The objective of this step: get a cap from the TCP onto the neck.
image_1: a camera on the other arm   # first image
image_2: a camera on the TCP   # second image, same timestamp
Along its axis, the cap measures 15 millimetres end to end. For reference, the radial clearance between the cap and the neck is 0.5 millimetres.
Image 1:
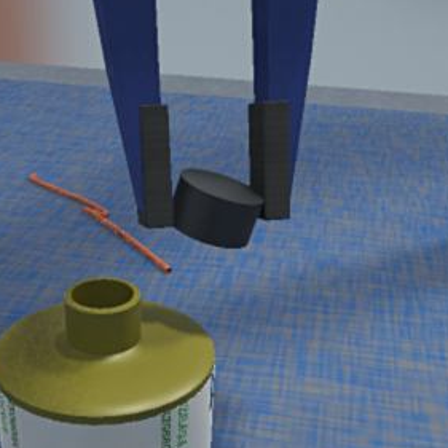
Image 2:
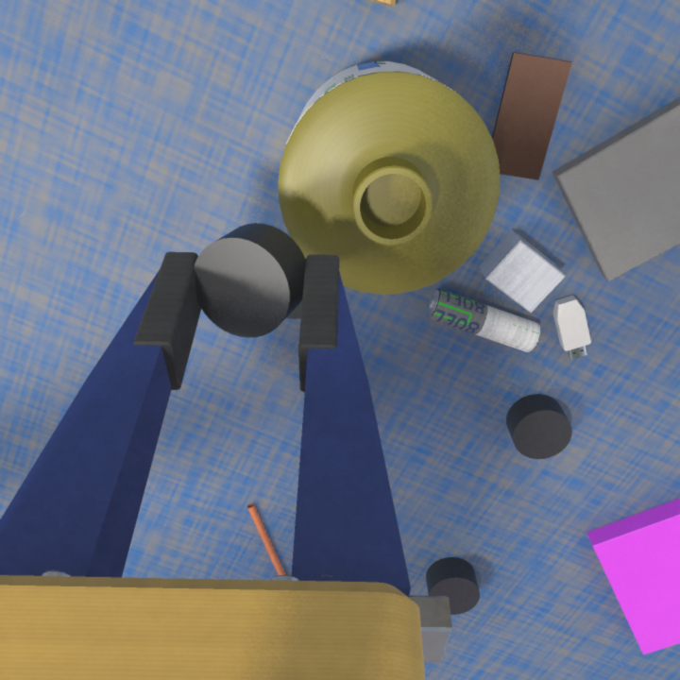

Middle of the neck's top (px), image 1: (102, 293)
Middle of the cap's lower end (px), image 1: (207, 229)
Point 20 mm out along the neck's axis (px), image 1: (100, 233)
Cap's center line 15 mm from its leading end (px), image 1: (222, 187)
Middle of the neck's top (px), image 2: (392, 207)
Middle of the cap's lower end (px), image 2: (262, 271)
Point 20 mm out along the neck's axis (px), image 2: (397, 226)
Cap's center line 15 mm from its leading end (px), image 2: (240, 288)
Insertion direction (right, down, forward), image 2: [0.01, -0.43, 0.90]
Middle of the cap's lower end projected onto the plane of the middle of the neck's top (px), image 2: (267, 258)
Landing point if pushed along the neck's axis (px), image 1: (206, 261)
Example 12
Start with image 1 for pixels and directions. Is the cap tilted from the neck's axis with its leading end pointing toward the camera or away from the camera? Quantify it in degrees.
Toward, 3 degrees
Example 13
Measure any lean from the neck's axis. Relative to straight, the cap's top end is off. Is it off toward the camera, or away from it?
away
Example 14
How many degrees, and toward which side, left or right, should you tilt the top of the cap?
16 degrees, left
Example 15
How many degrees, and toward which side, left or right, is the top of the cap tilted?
16 degrees, right
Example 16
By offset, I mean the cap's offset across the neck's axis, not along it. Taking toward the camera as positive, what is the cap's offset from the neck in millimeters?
-23.2 mm
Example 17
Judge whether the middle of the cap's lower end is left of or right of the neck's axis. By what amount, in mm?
Right, 33.3 mm
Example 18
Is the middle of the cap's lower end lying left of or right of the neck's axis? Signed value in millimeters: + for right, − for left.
33.3
